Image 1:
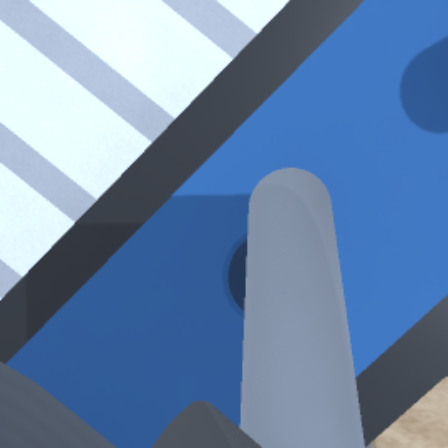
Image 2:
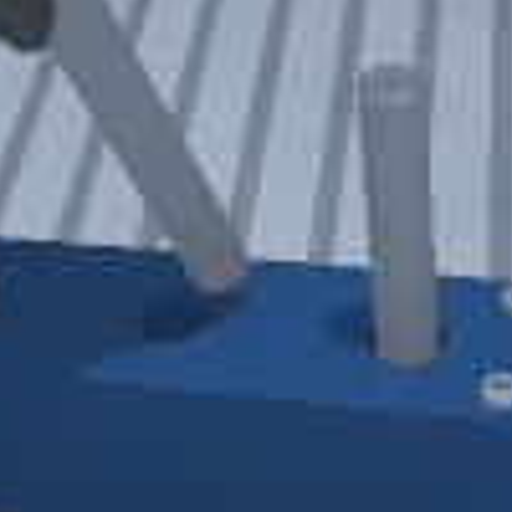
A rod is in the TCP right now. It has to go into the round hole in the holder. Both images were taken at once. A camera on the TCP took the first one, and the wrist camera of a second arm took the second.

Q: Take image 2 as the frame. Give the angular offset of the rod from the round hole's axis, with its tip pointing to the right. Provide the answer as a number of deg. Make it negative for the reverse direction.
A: 14
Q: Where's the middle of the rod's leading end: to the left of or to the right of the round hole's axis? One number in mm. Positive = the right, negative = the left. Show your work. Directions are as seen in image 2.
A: Tip at (222, 269), round hole at (173, 315)
Gap along the axis ≈ 6.6 mm
Pushed straight in, it lands at (227, 302)
Its miss has a component of 55.0 px to the right
Scale that way ≈ 6.45 px/mm
Offset = 55.0 / 6.45 = 8.5 mm
Final answer: 8.5
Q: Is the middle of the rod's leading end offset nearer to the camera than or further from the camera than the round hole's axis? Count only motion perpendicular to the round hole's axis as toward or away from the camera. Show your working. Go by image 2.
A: Tip at (222, 269), round hole at (173, 315)
Gap along the axis ≈ 6.6 mm
Pushed straight in, it lands at (227, 302)
Its miss has a component of 4.3 px further from the camera
Scale that way ≈ 4.17 px/mm
Offset = 4.3 / 4.17 = 1.0 mm
Final answer: further
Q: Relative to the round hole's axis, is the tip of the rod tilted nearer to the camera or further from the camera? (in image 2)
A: further
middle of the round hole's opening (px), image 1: (272, 277)
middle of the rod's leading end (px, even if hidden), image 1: (289, 206)
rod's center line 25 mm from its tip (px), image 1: (294, 291)
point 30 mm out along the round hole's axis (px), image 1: (244, 294)
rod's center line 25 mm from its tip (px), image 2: (164, 171)
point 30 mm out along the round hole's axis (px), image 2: (146, 158)
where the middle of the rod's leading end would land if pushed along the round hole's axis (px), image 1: (294, 206)
